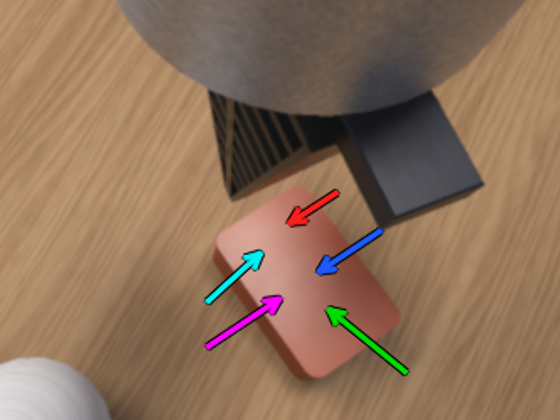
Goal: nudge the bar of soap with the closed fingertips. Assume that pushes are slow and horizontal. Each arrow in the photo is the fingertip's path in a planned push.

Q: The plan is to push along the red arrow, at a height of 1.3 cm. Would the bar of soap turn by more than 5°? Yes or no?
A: Yes

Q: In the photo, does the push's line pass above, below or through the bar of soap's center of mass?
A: Above it

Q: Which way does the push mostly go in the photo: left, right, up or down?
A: left

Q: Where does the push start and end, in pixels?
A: From (336, 193) to (290, 222)
